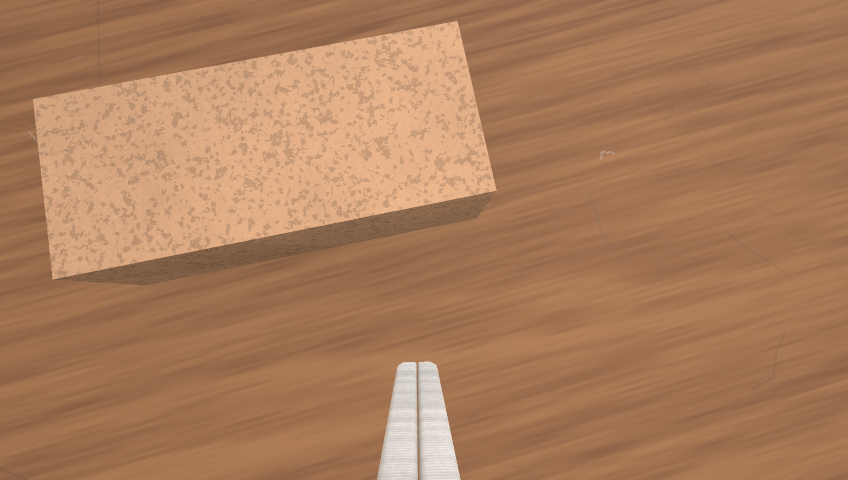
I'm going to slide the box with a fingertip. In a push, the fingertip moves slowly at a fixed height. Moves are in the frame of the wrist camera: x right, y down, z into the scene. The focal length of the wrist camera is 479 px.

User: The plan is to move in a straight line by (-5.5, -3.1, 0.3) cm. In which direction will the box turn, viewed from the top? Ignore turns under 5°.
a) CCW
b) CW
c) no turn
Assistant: b

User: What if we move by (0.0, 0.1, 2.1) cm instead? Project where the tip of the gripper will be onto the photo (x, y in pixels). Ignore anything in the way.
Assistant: (418, 353)

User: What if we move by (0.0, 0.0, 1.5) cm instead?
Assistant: (418, 357)

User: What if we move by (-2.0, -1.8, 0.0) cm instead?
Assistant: (318, 287)
